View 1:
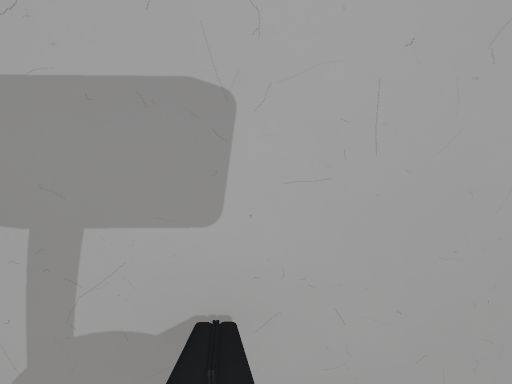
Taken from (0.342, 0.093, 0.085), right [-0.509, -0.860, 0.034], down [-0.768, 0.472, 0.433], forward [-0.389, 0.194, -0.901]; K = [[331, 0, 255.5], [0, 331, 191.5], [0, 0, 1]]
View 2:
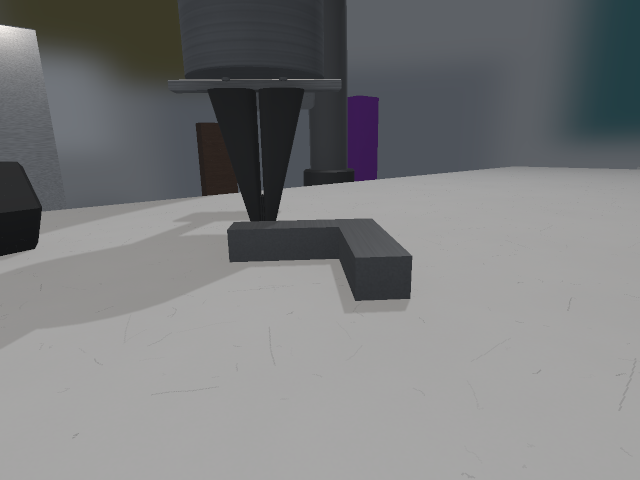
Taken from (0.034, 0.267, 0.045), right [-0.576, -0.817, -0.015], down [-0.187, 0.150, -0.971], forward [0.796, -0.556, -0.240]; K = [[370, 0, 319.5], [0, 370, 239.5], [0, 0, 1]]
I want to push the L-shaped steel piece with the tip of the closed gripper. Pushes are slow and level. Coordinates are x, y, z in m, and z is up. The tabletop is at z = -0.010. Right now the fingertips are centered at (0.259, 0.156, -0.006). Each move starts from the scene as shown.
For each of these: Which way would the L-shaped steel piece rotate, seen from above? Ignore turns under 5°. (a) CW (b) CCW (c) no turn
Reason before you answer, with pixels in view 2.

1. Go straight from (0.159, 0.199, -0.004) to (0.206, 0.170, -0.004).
Center of mass: (328, 245)
Path: (280, 273) to (284, 240)
Looking along the push, its line passes 0.022 m left of the center of mass.
Pushing on the left turns it clockwise.
Answer: a

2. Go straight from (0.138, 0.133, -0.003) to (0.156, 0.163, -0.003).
Center of mass: (328, 245)
Path: (428, 255) to (354, 257)
Looking along the push, its line passes 0.018 m left of the center of mass.
Pushing on the left turns it clockwise.
Answer: a

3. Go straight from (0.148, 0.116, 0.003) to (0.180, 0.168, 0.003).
Center of mass: (328, 245)
Path: (436, 234) to (313, 237)
The line of the push goes through the center of mass.
That leaves almost no lever to turn it.
Answer: c
